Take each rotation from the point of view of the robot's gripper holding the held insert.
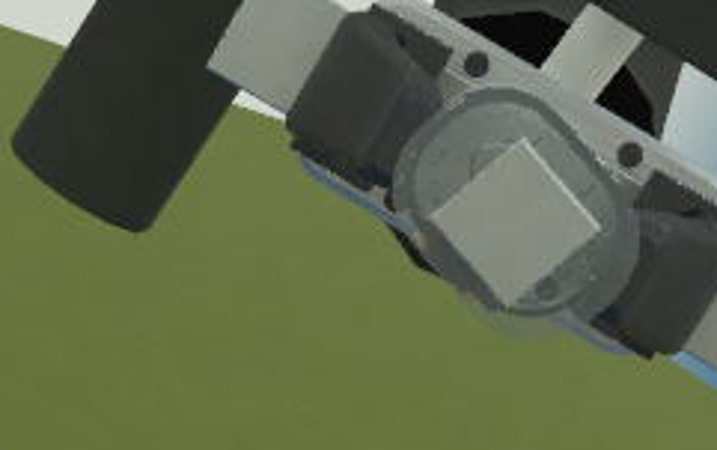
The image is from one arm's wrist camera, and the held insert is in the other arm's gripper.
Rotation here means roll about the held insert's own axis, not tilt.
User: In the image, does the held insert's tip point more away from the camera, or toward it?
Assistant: toward
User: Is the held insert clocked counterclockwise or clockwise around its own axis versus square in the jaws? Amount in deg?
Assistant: counterclockwise, 18°
